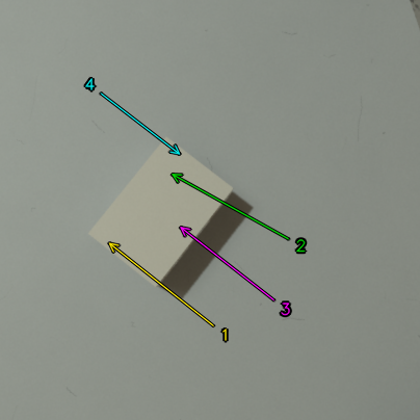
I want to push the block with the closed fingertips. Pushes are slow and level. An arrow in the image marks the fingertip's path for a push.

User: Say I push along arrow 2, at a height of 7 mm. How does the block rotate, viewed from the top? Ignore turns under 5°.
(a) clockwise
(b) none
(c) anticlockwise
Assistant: c
